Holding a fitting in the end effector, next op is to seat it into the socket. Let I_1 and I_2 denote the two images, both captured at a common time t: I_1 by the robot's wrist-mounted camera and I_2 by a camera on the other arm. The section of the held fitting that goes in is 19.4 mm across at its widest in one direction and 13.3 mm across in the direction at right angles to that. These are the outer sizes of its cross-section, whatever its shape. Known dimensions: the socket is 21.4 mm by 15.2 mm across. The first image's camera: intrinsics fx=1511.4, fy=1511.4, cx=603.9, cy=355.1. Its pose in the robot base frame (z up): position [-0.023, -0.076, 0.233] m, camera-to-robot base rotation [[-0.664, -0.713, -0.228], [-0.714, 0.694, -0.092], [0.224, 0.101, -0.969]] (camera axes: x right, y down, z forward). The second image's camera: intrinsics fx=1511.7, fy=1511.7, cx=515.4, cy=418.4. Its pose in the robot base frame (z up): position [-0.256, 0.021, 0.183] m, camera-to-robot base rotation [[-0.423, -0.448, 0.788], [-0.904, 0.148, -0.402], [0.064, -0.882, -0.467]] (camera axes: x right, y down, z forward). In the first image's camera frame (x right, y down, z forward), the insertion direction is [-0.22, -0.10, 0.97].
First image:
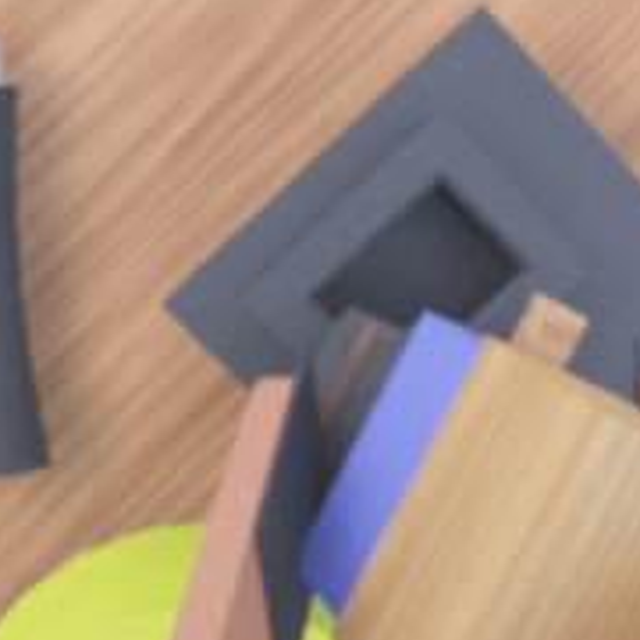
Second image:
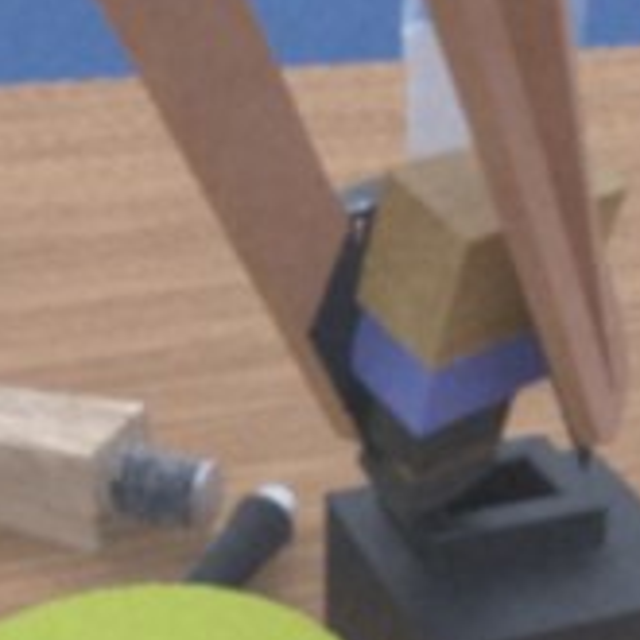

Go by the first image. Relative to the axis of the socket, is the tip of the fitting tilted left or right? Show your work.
Tip at [342, 385]
50 mm back along its center line: [510, 543]
If it were straight, that would be at [373, 452]
The difference has a component of 139.0 px right
At about 10.87 px/mm, that's 139.0 / 10.87 = 12.8 mm
Its rear end leans asin(12.8 / 50) = 15° that way, so its tip points left
Answer: left

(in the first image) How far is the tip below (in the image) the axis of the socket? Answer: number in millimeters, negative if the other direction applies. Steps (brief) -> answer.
Tip at [342, 385], socket at [421, 285]
Gap along the axis ≈ 2.0 mm
Pushed straight in, it lands at [341, 383]
Its miss has a component of 96.9 px toward the bottom of the picture
Scale that way ≈ 8.06 px/mm
Offset = 96.9 / 8.06 = 12.0 mm
Answer: 12.0

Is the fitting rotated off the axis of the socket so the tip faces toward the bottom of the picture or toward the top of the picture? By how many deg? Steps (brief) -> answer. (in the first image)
Tip at [342, 385]
50 mm back along its center line: [510, 543]
If it were straight, that would be at [373, 452]
The difference has a component of 102.0 px toward the bottom of the picture
At about 10.71 px/mm, that's 102.0 / 10.71 = 9.5 mm
Its rear end leans asin(9.5 / 50) = 11° that way, so its tip points toward the top of the picture
Answer: up, 11°

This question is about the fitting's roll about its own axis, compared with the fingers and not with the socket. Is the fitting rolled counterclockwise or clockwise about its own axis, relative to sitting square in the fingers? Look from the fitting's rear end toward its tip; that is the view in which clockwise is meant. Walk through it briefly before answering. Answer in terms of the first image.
Across its tip, its midline runs from [318, 432] to [367, 338]
Square in the fingers, that would run from [345, 435] to [339, 335]
So it's rolled about 32° clockwise
Answer: clockwise

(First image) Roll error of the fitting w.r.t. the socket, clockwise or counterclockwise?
counterclockwise
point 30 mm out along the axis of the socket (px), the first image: [452, 301]
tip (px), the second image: [416, 491]
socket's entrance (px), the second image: [492, 481]
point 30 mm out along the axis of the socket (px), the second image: [502, 330]
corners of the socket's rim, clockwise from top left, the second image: [421, 470], [527, 452], [564, 492], [454, 512]
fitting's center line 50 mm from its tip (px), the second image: [483, 270]
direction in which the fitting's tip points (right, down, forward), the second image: [-0.25, 0.70, 0.67]
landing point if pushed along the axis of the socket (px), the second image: [416, 501]

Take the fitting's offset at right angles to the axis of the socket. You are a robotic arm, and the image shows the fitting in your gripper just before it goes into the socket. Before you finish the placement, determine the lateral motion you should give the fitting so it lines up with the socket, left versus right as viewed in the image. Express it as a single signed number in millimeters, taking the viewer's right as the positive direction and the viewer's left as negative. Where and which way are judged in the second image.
+13.3 mm

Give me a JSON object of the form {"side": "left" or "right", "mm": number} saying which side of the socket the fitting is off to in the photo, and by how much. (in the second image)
{"side": "left", "mm": 13.3}
